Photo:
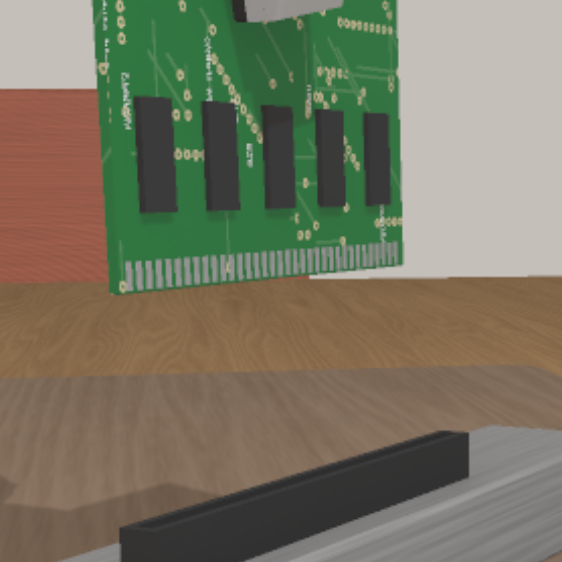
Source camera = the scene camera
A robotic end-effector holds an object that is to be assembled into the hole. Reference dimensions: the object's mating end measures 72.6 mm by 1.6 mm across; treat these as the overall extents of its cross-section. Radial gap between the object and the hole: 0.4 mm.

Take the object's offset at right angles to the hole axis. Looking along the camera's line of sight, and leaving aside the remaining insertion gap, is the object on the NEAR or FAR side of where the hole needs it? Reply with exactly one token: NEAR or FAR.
FAR

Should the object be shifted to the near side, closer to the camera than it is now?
Yes

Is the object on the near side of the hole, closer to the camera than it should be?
No

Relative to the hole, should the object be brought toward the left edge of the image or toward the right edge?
It should be brought toward the right edge.

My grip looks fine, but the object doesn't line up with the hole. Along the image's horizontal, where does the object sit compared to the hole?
To the left of it.

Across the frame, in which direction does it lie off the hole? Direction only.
left
